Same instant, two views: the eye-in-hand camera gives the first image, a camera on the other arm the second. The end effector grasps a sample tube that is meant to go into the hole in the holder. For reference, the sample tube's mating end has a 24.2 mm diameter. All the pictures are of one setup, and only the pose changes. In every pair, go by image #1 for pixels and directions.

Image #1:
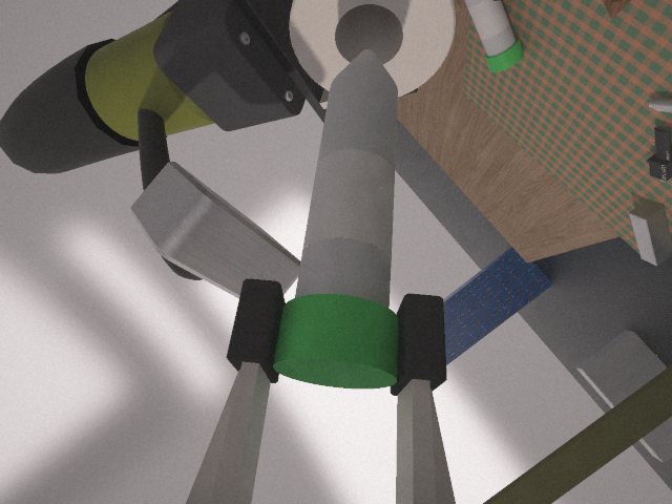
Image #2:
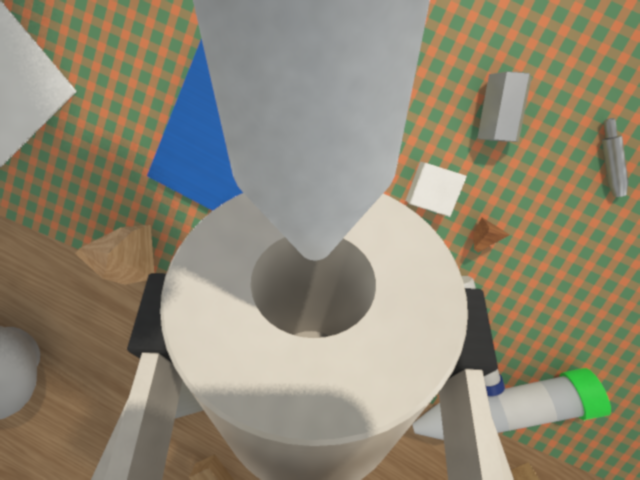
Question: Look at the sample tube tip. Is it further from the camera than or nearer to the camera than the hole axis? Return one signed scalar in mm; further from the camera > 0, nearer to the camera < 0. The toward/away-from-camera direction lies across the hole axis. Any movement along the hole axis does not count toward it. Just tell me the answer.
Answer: +0.1
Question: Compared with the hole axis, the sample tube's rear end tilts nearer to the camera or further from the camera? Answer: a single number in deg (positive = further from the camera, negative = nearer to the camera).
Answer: -1
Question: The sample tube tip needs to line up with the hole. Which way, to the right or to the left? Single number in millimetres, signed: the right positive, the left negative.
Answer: -0.1
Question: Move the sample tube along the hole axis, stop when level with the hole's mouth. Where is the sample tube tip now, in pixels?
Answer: (368, 38)
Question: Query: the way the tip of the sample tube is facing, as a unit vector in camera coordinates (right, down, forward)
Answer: [0.11, -0.86, 0.49]

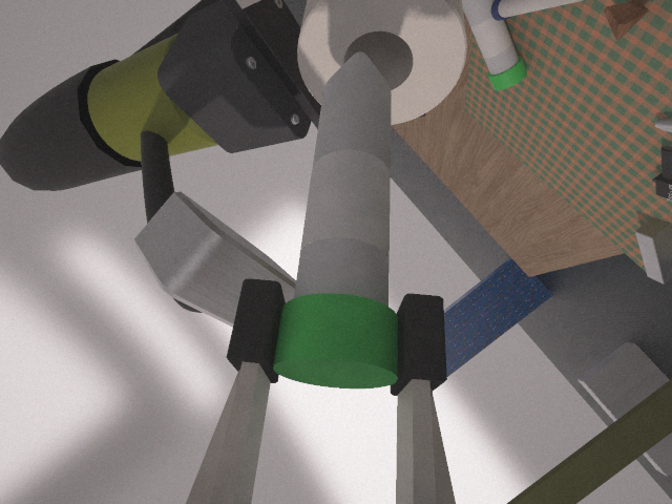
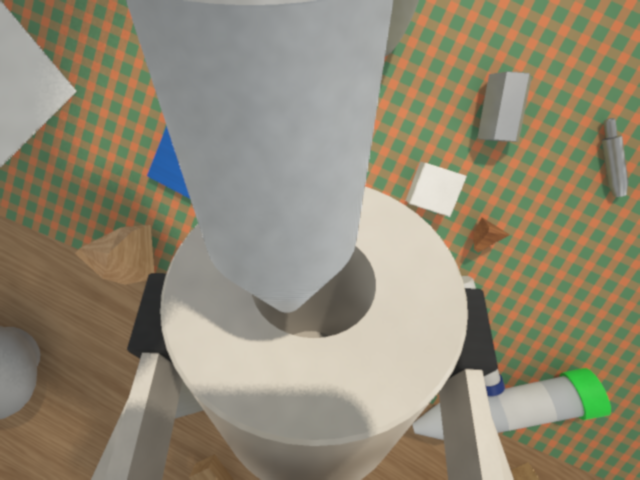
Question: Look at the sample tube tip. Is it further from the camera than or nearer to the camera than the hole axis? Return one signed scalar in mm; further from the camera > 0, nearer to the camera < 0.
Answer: -2.0
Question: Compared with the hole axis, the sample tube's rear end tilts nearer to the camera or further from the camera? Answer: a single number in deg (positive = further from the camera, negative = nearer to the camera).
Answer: -1
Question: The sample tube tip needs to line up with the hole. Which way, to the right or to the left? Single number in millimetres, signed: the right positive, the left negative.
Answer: +7.0
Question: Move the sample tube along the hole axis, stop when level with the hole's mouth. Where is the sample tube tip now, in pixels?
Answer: (360, 58)
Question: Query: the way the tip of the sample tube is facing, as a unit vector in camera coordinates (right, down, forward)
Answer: [0.09, -0.86, 0.51]

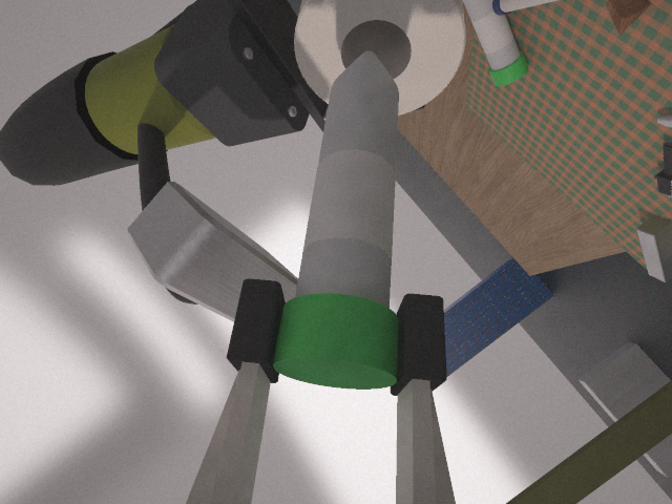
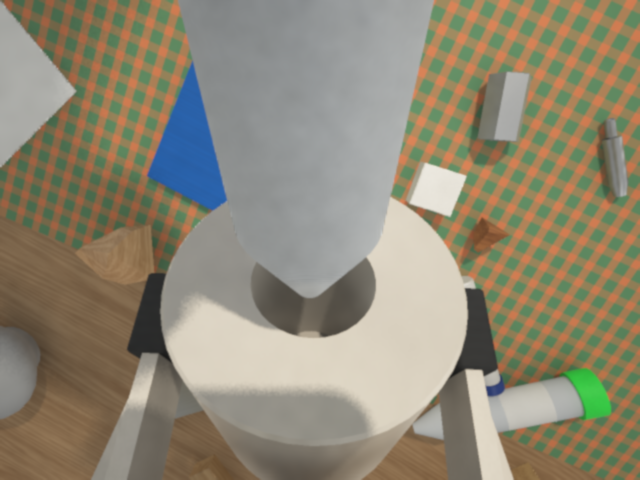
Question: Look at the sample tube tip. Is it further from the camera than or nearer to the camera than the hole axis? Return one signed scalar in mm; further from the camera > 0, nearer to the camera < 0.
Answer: +0.6
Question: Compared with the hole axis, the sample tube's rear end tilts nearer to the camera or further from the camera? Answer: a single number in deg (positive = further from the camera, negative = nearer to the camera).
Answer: 0
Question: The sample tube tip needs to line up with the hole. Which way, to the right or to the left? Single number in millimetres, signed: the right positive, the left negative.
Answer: +2.6
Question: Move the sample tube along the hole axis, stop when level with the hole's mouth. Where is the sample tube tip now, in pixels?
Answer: (368, 55)
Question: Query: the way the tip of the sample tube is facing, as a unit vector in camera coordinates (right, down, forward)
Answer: [0.12, -0.86, 0.50]

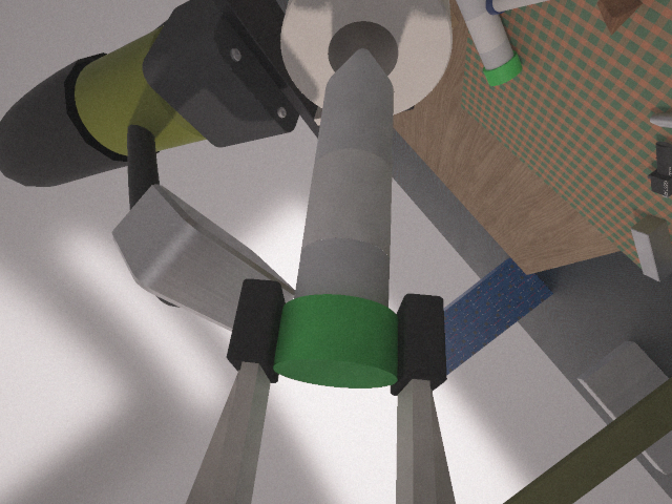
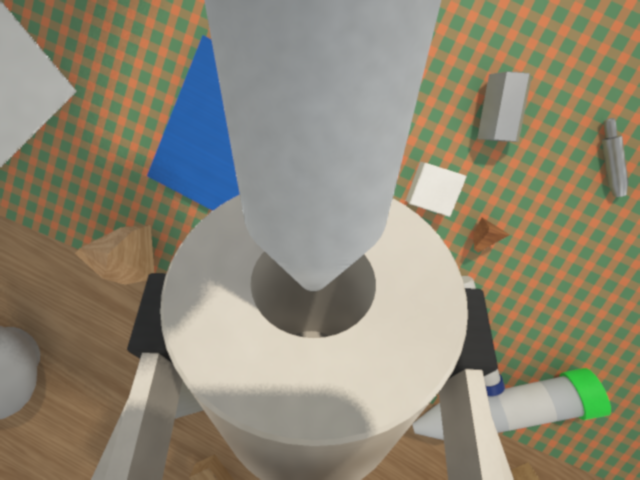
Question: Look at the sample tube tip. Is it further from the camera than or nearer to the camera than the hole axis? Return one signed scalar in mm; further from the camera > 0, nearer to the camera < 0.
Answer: 0.0
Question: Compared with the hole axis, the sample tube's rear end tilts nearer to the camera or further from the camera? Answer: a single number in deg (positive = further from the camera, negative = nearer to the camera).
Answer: 0
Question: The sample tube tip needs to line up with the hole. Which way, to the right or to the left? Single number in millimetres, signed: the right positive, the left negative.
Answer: 0.0
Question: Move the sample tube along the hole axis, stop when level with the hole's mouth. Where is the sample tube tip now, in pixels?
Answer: (362, 55)
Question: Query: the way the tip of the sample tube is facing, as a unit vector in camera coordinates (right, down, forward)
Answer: [0.10, -0.86, 0.49]

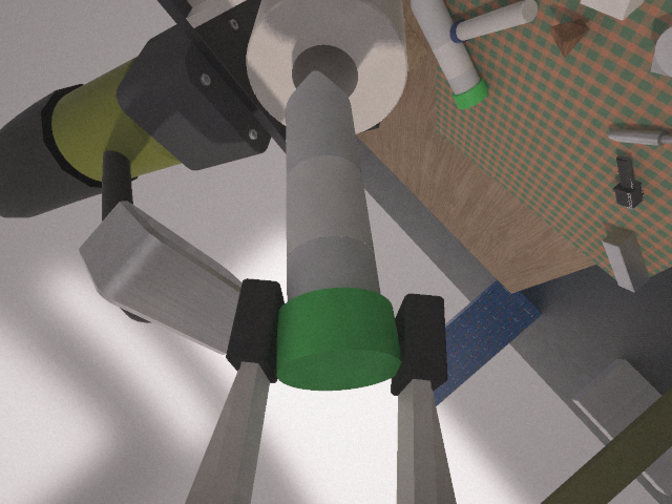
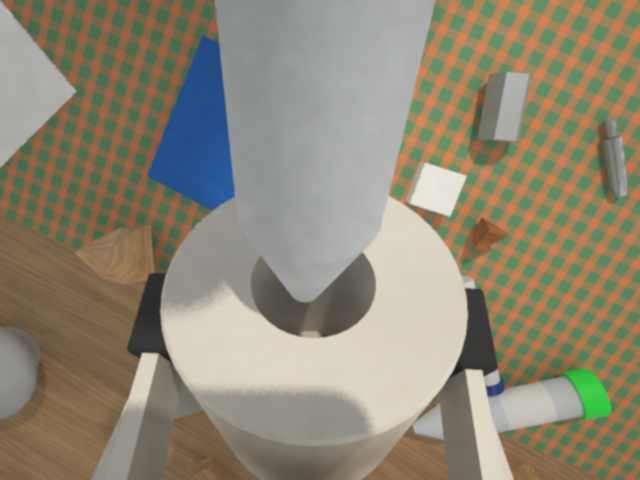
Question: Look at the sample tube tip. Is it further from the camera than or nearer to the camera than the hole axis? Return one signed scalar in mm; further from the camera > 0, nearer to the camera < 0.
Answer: +0.5
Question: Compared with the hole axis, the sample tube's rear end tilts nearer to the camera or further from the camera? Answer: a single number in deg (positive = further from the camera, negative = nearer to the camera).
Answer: -2
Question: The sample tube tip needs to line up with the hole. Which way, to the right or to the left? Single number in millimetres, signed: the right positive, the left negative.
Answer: +3.6
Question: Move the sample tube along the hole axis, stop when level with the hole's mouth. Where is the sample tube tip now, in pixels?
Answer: (315, 76)
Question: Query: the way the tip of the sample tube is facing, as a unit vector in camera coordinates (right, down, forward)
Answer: [-0.07, -0.81, 0.58]

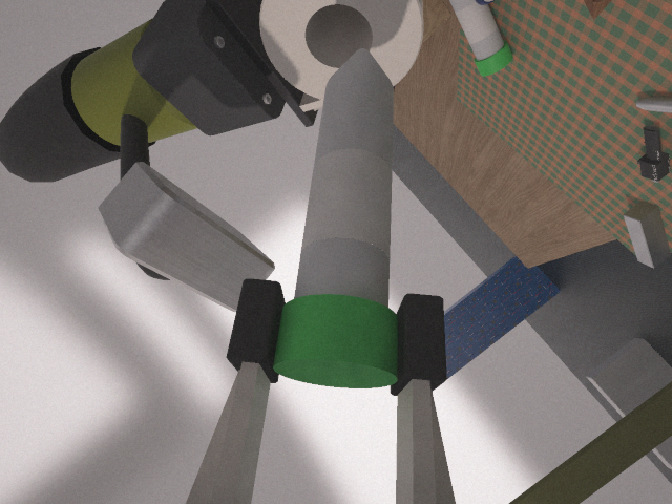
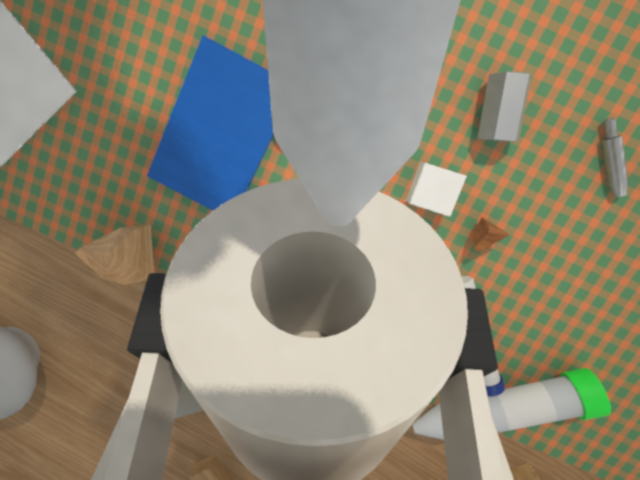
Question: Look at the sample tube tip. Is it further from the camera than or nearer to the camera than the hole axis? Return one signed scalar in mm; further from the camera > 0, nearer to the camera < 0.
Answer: -1.2
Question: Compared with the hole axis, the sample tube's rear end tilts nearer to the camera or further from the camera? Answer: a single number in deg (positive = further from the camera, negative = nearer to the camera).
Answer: 0
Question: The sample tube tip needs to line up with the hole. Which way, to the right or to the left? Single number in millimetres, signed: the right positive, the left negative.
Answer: -10.0
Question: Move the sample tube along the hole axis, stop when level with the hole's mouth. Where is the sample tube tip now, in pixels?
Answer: (364, 38)
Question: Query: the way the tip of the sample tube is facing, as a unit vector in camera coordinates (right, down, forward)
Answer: [0.10, -0.86, 0.49]
